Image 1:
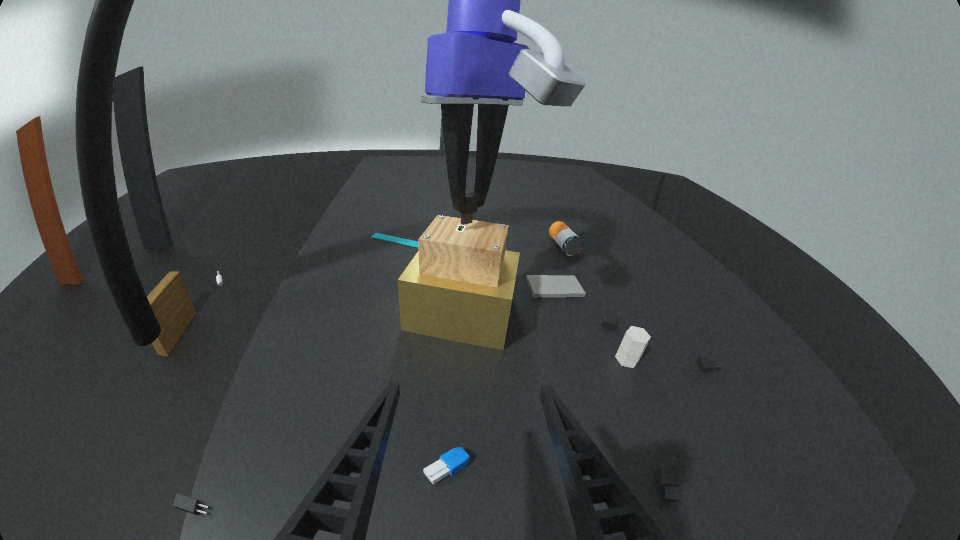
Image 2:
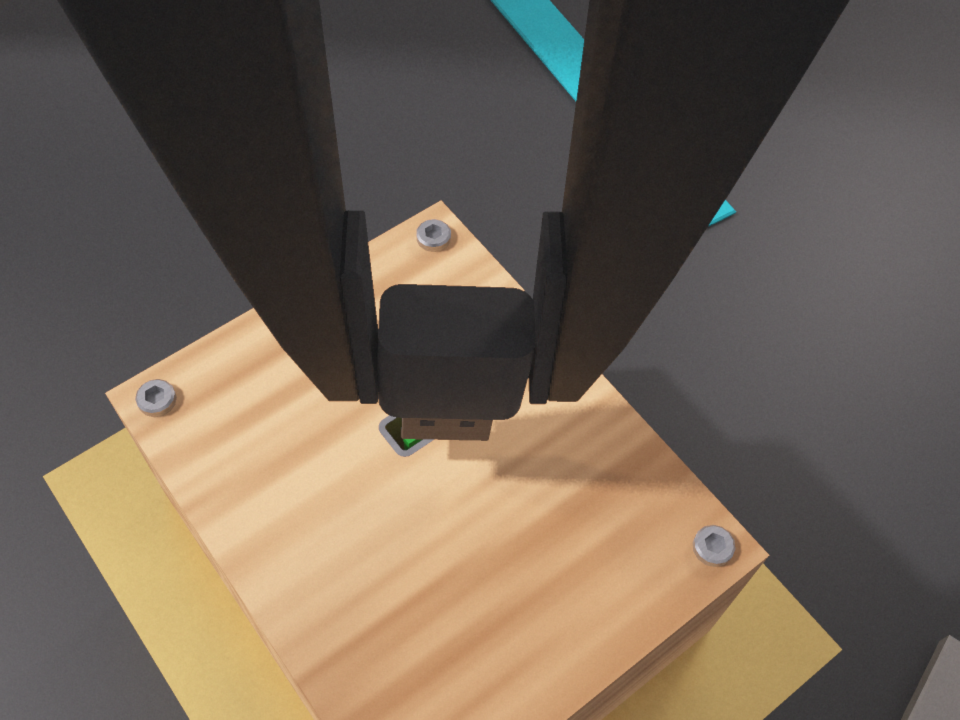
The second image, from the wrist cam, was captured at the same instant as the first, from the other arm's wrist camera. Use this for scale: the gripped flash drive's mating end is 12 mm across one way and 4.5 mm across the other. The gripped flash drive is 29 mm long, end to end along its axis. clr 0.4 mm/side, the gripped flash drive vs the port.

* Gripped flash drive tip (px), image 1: [466, 223]
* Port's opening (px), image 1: [460, 228]
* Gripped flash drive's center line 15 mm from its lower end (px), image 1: [468, 208]
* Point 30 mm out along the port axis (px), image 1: [462, 199]
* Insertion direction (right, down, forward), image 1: [-0.08, 0.85, 0.52]
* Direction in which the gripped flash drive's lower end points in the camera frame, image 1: [-0.15, 0.85, 0.51]
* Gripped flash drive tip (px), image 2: [445, 425]
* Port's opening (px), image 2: [429, 415]
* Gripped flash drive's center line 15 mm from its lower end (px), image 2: [451, 376]
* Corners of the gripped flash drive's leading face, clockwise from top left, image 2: [402, 409], [488, 411], [488, 441], [401, 439]
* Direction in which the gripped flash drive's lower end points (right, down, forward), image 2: [-0.08, 0.46, 0.88]
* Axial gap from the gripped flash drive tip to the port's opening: 7 mm
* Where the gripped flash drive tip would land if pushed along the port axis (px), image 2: [445, 446]
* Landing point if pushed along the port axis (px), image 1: [465, 229]
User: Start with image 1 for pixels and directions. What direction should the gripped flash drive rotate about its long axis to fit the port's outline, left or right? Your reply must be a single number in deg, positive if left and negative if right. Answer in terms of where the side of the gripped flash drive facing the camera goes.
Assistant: -37
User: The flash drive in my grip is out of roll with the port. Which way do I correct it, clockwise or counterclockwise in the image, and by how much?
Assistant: Counterclockwise, by 37°.
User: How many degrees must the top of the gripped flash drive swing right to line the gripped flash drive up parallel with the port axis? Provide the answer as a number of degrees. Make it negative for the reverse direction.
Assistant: -4
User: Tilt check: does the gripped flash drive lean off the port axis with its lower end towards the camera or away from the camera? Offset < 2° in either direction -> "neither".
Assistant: neither
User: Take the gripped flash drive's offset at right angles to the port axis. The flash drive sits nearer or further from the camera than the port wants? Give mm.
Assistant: Nearer, 2 mm.
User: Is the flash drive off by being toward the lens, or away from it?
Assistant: Toward the lens, 2 mm.
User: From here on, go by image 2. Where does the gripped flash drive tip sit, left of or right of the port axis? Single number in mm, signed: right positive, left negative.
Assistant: 2
